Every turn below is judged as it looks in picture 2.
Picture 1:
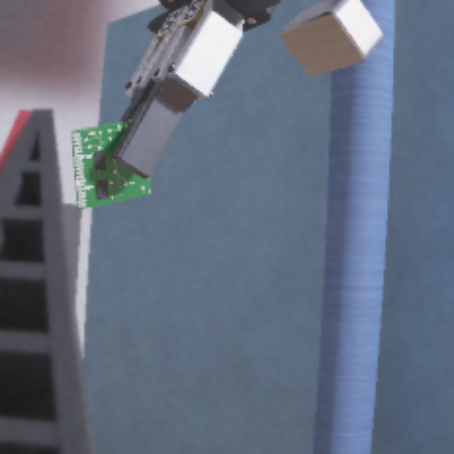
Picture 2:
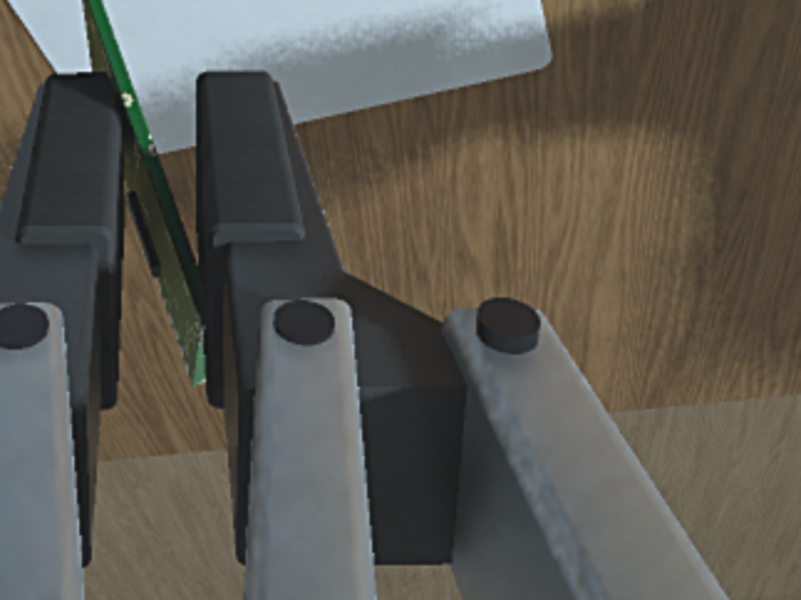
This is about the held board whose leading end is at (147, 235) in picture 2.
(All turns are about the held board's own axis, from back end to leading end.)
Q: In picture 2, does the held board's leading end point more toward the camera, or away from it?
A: away
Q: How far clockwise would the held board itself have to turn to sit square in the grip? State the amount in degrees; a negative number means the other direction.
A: +19
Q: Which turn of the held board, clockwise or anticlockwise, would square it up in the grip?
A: clockwise
